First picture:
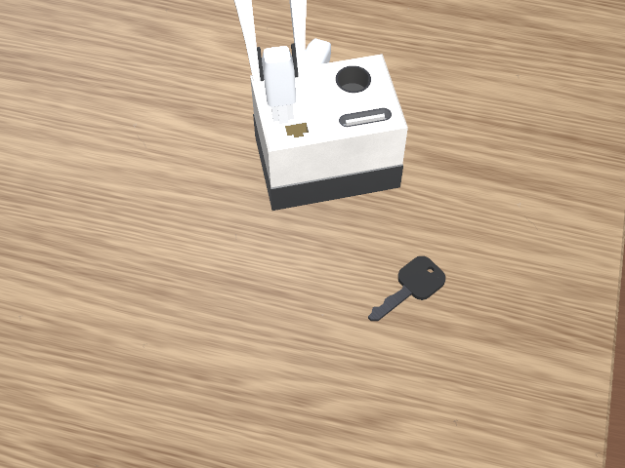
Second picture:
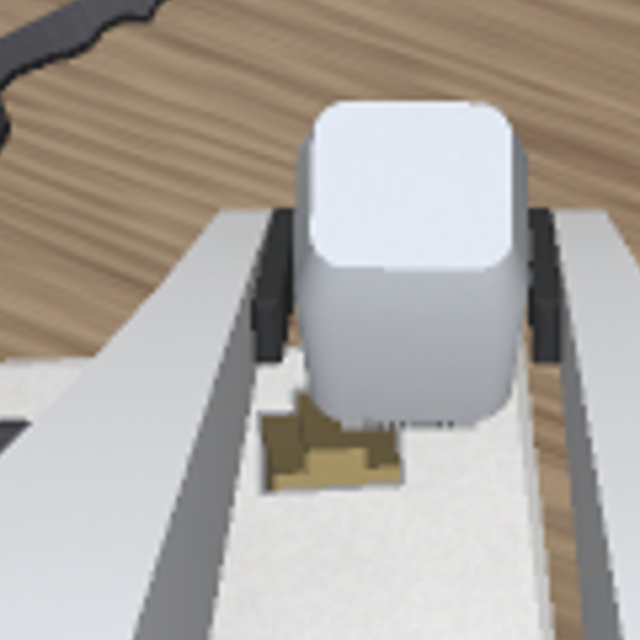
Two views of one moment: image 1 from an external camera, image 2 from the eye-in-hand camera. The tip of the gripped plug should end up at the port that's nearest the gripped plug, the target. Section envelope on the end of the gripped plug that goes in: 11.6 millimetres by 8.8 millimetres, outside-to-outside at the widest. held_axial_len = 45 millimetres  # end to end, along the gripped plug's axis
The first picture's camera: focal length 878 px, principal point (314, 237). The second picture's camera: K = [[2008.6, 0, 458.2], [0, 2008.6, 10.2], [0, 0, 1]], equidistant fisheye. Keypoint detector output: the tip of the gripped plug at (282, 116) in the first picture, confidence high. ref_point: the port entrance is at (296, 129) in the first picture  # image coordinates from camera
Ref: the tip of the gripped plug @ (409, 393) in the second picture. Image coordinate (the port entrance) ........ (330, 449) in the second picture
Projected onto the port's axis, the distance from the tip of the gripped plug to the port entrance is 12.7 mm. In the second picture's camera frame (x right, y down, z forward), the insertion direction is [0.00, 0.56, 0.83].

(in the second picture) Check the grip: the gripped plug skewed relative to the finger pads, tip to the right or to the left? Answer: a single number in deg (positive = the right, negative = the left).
-2

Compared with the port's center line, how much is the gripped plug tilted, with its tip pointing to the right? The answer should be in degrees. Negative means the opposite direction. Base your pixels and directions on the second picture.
-1

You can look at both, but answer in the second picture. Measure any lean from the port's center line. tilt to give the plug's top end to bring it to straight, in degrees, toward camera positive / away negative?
-6°

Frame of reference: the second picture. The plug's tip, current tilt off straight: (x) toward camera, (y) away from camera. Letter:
y
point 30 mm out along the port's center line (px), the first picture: (295, 94)
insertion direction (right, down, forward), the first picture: [0.00, 0.52, 0.86]
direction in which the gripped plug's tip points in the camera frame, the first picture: [0.04, 0.59, 0.80]
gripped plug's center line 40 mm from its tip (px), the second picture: (411, 212)
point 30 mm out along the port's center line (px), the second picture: (308, 306)
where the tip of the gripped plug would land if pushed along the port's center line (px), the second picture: (412, 447)
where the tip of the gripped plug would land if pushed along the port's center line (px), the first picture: (283, 130)

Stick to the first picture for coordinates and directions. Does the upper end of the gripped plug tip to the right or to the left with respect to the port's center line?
left

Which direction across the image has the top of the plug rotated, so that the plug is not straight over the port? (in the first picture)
Left
